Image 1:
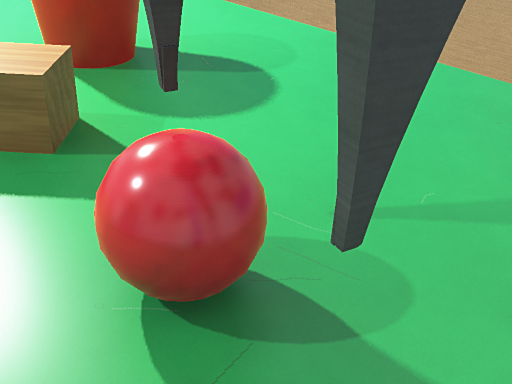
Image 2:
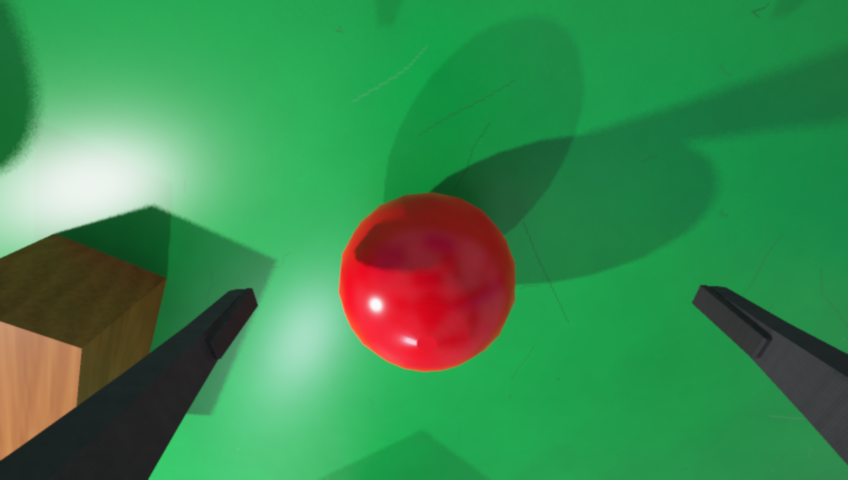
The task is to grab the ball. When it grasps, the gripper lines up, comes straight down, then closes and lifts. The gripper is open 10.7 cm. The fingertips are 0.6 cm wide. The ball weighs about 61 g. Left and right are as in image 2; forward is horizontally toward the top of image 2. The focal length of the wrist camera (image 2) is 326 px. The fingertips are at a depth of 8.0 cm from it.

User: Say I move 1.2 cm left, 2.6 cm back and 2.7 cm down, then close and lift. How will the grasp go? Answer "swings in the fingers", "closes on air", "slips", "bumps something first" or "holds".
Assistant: holds

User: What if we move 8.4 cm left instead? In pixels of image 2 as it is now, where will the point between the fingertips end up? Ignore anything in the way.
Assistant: (132, 291)

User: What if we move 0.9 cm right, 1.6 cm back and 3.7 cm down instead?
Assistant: (481, 266)

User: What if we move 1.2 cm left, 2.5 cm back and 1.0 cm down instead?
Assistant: (423, 338)
